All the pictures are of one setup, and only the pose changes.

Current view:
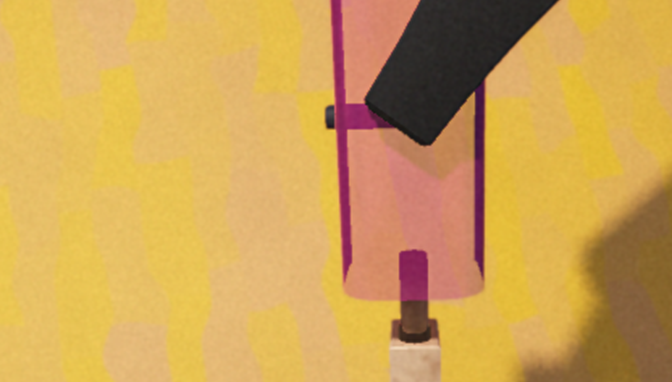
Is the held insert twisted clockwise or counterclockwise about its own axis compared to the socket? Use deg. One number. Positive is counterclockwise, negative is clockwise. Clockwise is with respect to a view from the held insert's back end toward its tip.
0.0

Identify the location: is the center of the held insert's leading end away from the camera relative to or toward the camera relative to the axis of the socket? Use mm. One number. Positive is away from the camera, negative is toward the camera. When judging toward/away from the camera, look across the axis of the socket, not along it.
0.0

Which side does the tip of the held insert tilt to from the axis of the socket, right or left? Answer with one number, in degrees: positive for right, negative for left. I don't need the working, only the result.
0.0
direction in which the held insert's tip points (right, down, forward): [0.01, 0.96, 0.27]

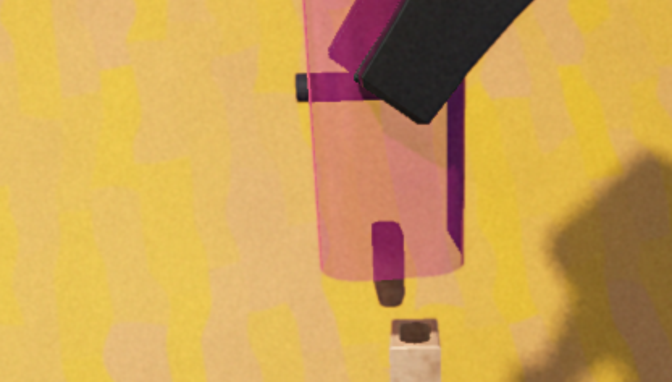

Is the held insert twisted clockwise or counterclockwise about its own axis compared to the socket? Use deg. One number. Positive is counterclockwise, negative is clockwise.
7.8

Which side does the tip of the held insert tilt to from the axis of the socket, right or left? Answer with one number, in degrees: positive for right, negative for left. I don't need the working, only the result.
0.0
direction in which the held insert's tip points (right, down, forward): [0.01, 0.93, 0.36]

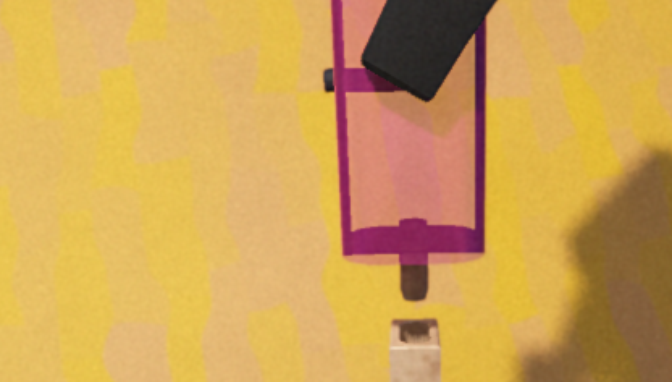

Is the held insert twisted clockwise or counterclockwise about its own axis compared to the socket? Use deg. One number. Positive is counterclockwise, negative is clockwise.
0.0

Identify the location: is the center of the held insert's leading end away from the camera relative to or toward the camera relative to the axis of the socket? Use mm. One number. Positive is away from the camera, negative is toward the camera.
0.0

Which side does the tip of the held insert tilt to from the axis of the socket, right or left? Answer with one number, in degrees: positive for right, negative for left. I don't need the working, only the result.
0.0
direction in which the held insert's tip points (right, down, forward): [0.01, 0.96, 0.27]

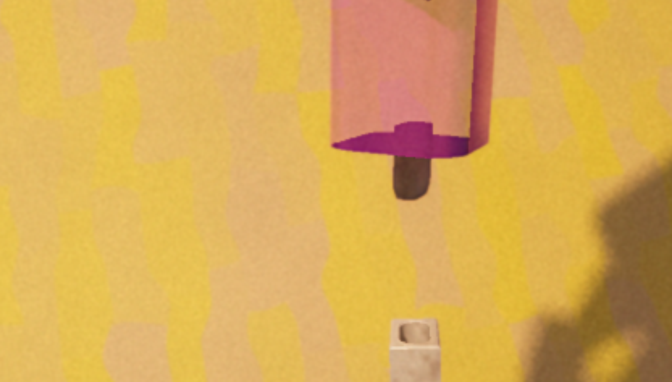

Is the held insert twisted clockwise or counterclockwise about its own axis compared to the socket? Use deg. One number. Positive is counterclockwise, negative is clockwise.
-18.2

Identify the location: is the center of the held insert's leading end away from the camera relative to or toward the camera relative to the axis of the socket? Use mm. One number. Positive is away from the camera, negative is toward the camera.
5.3

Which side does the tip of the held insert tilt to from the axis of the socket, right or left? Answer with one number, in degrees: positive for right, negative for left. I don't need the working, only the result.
-3.1
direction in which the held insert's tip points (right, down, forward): [-0.04, 0.95, 0.30]

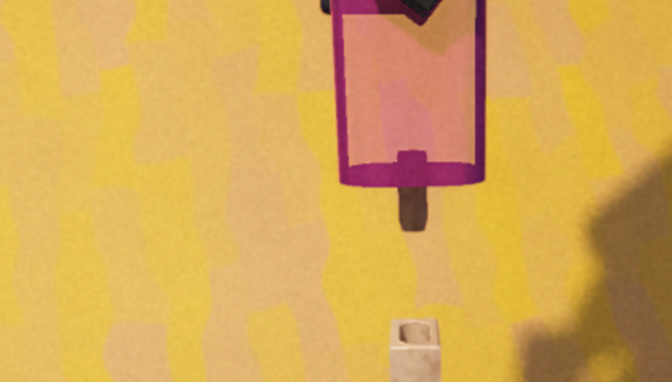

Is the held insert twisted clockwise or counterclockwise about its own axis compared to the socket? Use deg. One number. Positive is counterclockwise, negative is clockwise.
0.0

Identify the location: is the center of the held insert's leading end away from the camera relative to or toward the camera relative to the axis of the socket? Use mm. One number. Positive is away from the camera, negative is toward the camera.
0.0

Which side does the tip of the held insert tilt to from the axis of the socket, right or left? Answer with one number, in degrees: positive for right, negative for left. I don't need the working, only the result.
0.0
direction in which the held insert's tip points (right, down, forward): [0.01, 0.96, 0.27]

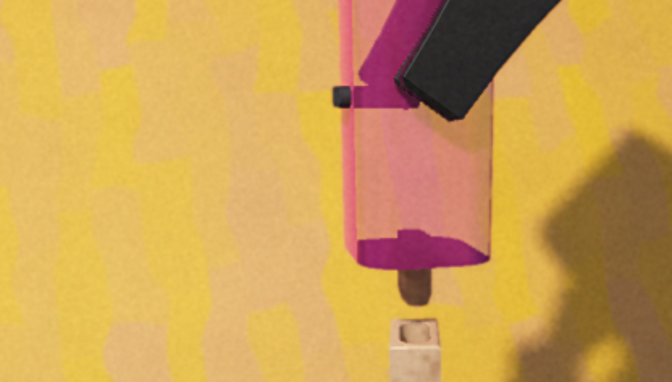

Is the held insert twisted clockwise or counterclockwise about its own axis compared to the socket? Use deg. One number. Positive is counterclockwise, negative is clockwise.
13.3

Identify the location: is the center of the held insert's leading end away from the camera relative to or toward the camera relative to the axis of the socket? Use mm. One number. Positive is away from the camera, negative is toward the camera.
5.6

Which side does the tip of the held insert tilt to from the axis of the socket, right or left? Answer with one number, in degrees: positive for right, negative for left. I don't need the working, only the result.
-0.9
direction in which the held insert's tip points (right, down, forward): [0.00, 0.98, 0.22]

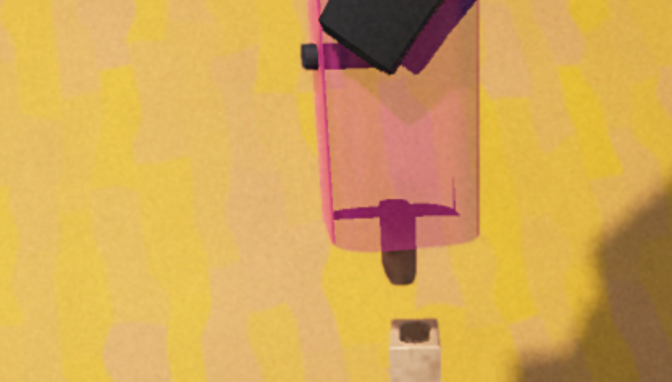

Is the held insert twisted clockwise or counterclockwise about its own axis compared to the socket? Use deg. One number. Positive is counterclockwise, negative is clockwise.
11.6

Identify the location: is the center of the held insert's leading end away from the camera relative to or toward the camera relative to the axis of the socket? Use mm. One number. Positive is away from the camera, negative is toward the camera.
-2.9

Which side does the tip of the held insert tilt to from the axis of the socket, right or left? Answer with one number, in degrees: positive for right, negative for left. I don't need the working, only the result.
0.6
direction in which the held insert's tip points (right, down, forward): [0.02, 0.95, 0.31]

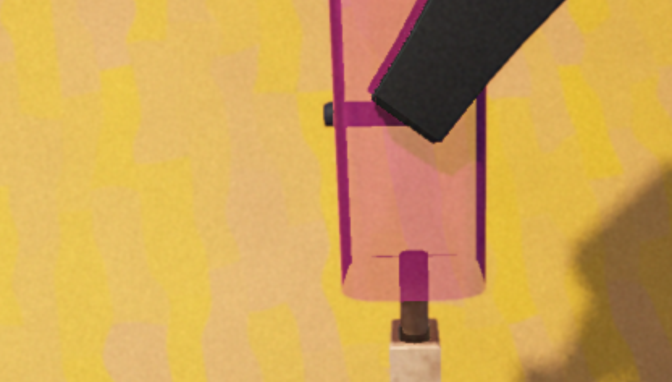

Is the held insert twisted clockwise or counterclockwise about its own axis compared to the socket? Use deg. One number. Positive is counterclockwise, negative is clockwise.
-0.3

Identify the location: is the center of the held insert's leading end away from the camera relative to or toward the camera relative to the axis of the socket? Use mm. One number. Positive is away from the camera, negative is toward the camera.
-2.1

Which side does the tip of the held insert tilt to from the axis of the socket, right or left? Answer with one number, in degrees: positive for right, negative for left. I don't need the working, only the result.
0.0
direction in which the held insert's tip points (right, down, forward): [0.01, 0.96, 0.26]
